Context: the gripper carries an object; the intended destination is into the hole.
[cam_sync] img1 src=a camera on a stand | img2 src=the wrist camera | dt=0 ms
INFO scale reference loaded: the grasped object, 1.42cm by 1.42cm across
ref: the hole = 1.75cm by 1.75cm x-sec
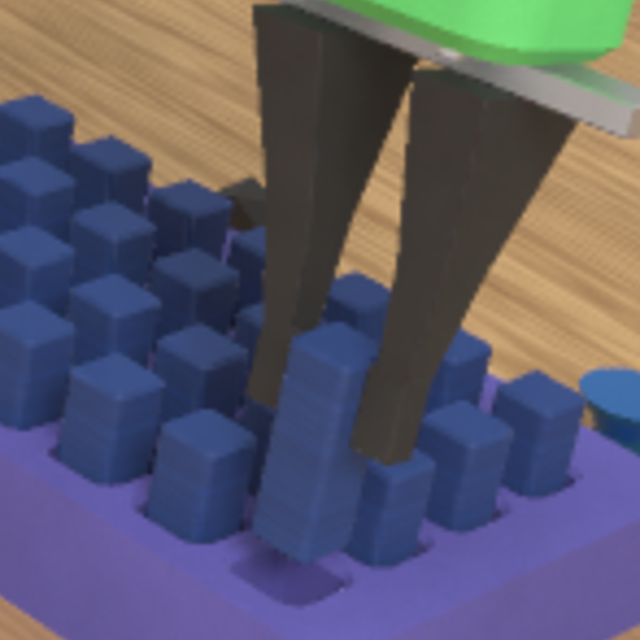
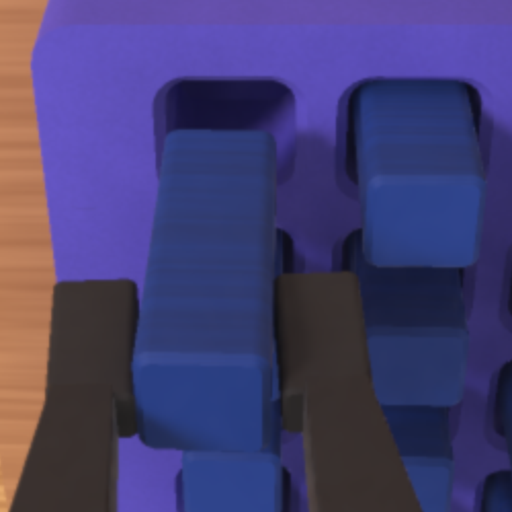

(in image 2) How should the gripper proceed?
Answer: It's lined up and straight, so push it straight in.
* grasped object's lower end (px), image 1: (298, 540)
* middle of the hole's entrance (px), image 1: (288, 570)
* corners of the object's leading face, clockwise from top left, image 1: (252, 534), (295, 515), (345, 546), (301, 565)
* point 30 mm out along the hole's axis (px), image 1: (318, 430)
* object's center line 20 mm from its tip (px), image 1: (319, 447)
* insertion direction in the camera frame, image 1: [-0.17, 0.87, 0.46]
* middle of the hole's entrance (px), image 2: (230, 141)
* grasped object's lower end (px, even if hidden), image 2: (221, 171)
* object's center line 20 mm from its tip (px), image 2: (213, 272)
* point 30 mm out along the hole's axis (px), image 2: (221, 290)
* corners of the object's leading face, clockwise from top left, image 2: (172, 131), (269, 132), (269, 210), (176, 208)
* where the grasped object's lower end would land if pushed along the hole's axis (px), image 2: (223, 140)
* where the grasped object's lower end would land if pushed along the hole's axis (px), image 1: (291, 572)
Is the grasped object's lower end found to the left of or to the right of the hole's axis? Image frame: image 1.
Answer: right
